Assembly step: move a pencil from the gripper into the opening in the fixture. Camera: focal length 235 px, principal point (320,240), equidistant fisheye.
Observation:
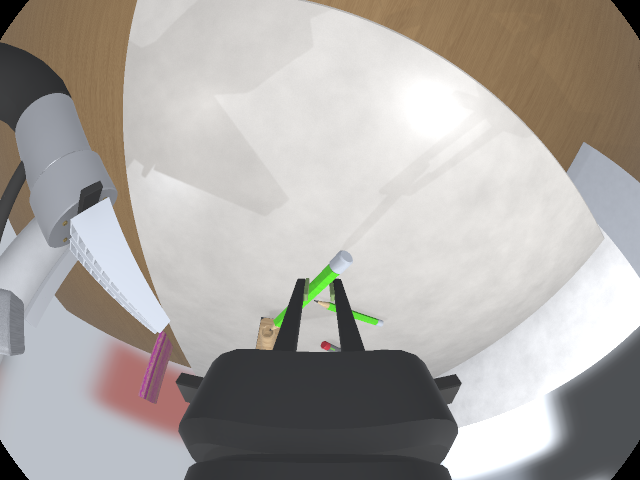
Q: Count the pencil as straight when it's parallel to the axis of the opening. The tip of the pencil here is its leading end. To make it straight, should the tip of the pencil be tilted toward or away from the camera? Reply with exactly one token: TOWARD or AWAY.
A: TOWARD

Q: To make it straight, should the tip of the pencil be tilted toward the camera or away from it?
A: The tip should be tilted 4° toward the camera.
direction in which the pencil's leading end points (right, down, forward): [-0.52, 0.63, 0.58]
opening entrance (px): (267,331)
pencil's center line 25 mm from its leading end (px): (280,320)

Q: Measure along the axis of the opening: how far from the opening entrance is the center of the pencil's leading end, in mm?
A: Unclear from this far: about 26 to 55 mm. A closer look would help.
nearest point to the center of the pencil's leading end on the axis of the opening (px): (267,312)
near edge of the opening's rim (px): (267,336)
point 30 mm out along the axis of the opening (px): (267,319)
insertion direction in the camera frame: [-0.18, 0.74, 0.65]

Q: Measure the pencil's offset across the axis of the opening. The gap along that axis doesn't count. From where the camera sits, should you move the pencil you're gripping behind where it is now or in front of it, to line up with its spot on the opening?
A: Behind

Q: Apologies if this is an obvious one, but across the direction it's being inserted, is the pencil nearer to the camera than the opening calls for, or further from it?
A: nearer
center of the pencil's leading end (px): (269,330)

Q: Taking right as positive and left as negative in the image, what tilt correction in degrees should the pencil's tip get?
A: 21°

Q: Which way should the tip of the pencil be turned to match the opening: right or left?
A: Right
